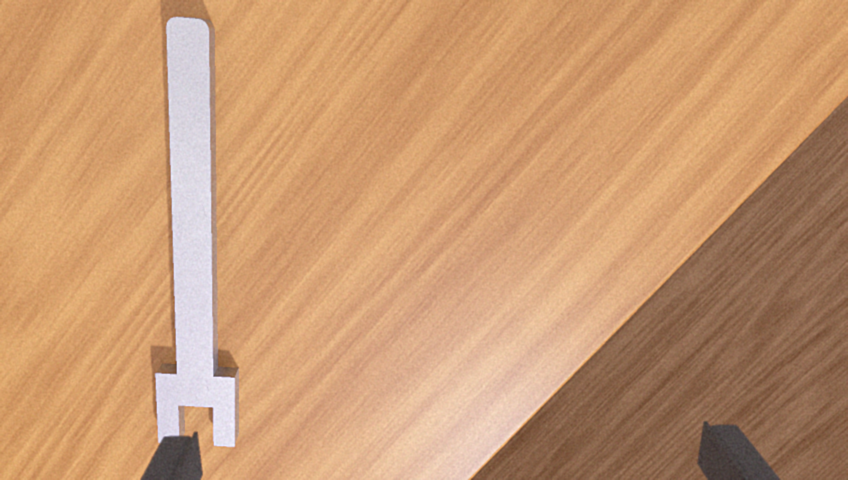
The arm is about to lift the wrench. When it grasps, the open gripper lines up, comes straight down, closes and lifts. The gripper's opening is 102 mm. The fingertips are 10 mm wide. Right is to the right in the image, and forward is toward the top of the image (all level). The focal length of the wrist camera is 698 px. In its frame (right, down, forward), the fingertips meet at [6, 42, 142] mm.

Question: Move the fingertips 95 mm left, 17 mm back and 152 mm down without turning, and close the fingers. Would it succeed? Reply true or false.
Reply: true

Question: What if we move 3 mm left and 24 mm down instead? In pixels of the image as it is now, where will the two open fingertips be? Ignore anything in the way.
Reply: [213, 390] and [644, 382]
